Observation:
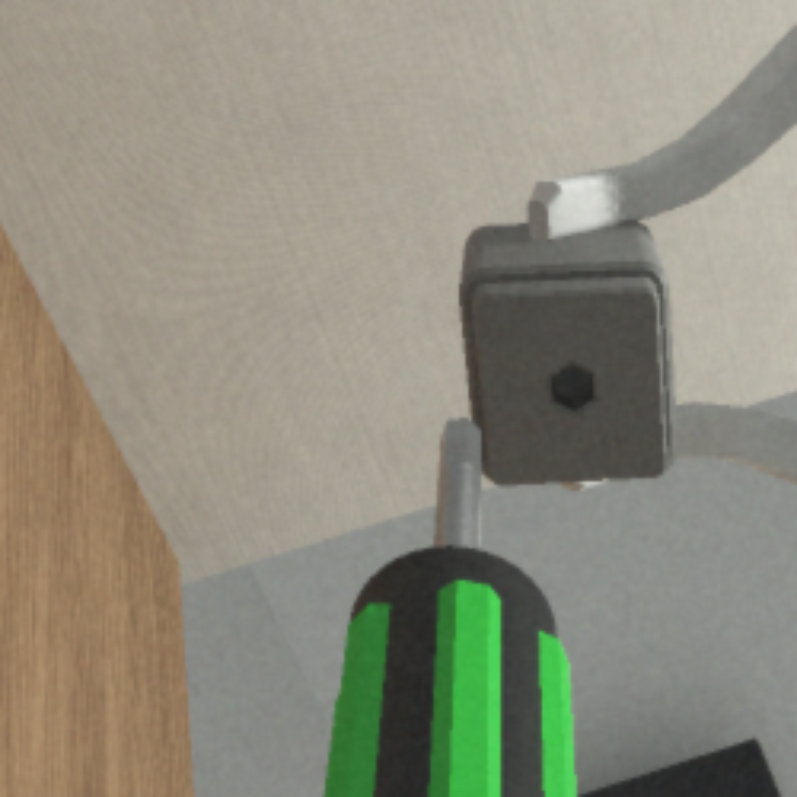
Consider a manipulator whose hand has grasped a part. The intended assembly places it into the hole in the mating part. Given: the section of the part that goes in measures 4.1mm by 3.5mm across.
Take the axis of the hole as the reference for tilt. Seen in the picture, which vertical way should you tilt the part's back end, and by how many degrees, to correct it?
Up, 10°

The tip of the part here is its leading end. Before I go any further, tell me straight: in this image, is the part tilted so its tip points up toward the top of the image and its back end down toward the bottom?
Yes

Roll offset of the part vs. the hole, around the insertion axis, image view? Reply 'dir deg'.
cw 24

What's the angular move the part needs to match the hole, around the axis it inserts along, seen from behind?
24 degrees counterclockwise

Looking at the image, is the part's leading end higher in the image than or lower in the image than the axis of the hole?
Lower

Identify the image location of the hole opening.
(572, 389)

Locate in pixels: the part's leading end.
(461, 434)

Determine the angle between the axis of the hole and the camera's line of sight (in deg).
14 deg

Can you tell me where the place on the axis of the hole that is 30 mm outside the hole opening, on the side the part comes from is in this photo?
(581, 469)

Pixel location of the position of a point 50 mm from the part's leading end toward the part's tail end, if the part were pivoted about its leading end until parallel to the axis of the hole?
(444, 610)

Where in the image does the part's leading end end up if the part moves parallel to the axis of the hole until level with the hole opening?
(464, 398)
